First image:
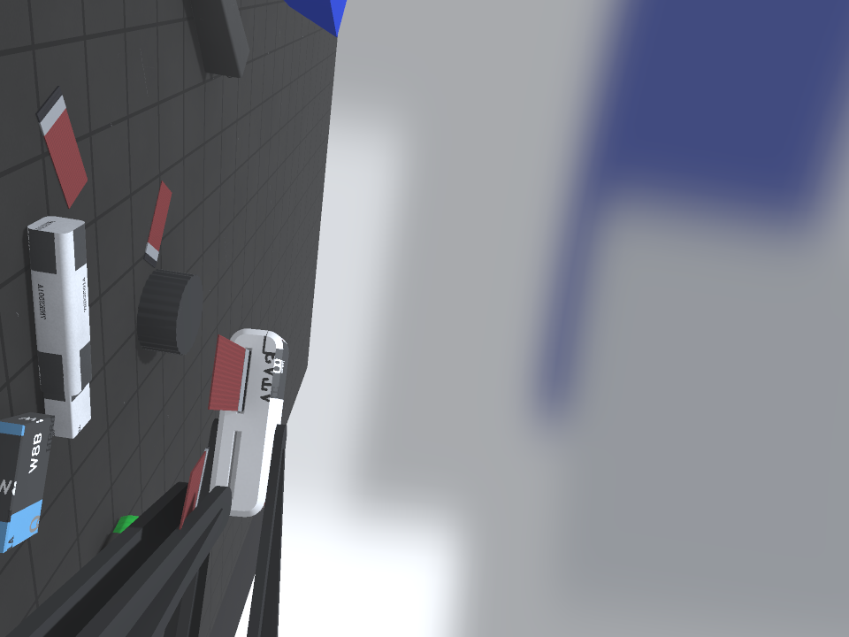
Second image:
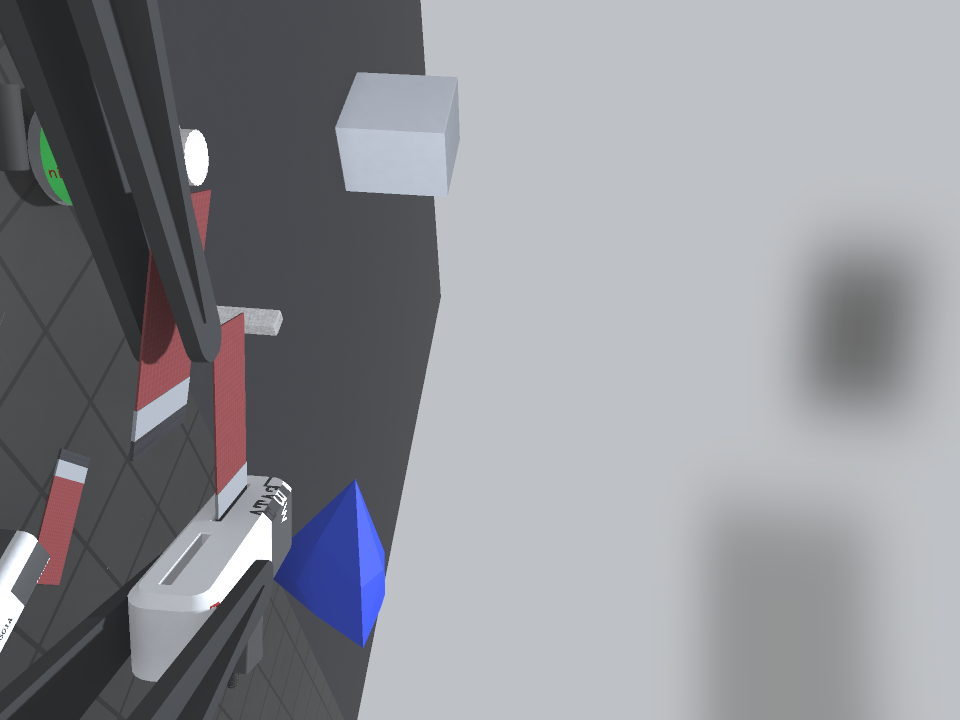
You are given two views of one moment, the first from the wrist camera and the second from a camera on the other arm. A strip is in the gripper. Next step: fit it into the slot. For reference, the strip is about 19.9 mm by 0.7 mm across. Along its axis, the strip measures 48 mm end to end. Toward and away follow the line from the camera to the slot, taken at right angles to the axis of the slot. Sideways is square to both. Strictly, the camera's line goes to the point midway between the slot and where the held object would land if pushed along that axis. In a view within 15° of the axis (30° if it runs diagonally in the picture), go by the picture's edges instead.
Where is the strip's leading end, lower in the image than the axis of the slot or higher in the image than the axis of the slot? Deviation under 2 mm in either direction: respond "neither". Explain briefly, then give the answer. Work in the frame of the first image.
Leading end at (201, 482), slot at (233, 464)
Gap along the axis ≈ 26.7 mm
Pushed straight in, it lands at (221, 474)
Its miss has a component of 9.7 px down in the image
Scale that way ≈ 3.19 px/mm
Offset = 9.7 / 3.19 = 3.0 mm
Answer: lower
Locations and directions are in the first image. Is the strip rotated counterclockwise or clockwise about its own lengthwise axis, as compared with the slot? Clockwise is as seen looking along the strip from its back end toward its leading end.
clockwise
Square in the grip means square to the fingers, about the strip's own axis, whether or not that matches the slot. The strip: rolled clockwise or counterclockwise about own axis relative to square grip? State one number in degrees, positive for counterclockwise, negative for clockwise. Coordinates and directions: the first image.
-4
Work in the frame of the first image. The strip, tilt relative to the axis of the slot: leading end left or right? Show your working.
Leading end at (201, 482)
30 mm back along its center line: (190, 502)
If it were straight, that would be at (170, 493)
The difference has a component of 20.2 px right
At about 4.26 px/mm, that's 20.2 / 4.26 = 4.7 mm
Its back end leans asin(4.7 / 30) = 9° that way, so its leading end points left
Answer: left
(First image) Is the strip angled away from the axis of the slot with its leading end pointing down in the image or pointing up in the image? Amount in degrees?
up, 4°
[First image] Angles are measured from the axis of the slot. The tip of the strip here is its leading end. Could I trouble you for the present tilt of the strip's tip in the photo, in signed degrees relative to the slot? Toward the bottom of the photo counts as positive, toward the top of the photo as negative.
-4°
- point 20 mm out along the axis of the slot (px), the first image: (219, 469)
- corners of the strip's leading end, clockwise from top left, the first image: (206, 447), (209, 447), (195, 517), (192, 516)
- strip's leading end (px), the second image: (158, 439)
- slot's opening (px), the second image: (187, 556)
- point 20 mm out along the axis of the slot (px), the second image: (183, 466)
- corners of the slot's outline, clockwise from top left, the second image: (201, 532), (210, 533), (170, 584), (160, 583)
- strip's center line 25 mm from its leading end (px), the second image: (171, 317)
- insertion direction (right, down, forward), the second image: [-0.06, 0.96, 0.26]
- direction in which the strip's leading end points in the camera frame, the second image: [-0.22, 0.92, 0.32]
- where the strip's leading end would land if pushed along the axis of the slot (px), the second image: (164, 563)
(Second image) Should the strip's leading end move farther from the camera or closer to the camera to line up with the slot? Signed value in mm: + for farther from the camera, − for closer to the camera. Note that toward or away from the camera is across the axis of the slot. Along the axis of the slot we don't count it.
1.7
